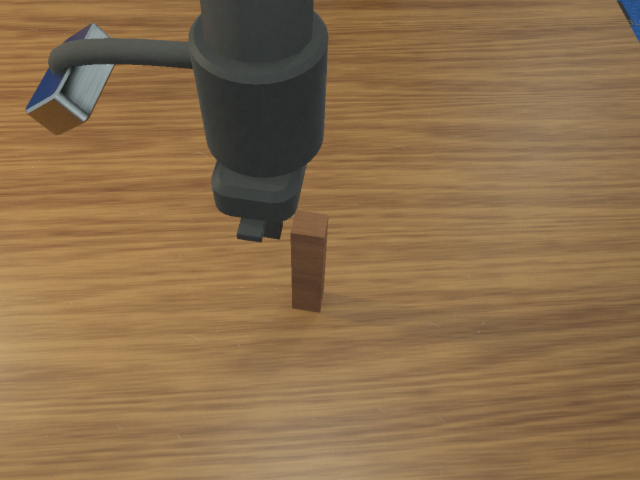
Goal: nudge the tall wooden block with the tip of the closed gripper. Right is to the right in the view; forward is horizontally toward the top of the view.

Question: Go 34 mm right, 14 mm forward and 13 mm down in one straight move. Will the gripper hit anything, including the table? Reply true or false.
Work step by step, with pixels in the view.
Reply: Path of the gripper's tip: (271, 232) to (317, 227)
Height above the table: 85 mm to 72 mm
After 10 mm, a finger hits the tall wooden block at (294, 215).
Answer: true
